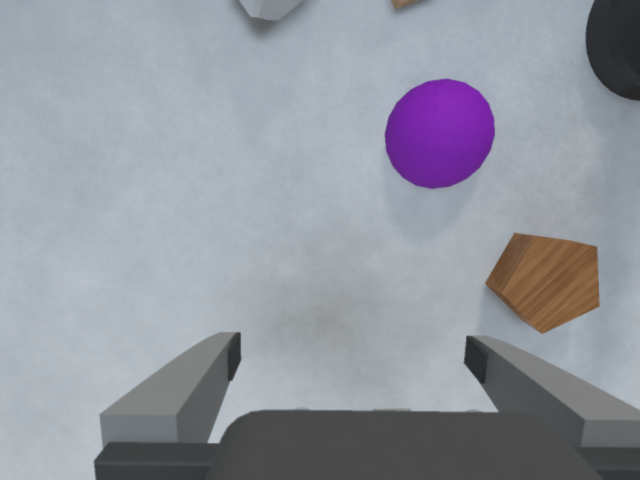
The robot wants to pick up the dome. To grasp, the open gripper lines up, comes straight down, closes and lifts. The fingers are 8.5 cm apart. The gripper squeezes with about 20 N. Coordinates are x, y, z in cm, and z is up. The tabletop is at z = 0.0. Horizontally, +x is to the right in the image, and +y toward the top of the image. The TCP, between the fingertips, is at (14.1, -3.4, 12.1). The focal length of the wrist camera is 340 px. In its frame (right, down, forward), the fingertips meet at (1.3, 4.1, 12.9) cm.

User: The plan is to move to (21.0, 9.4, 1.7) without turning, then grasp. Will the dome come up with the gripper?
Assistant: No.

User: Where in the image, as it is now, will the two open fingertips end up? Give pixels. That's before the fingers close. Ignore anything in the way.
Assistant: (381, 72) and (518, 75)
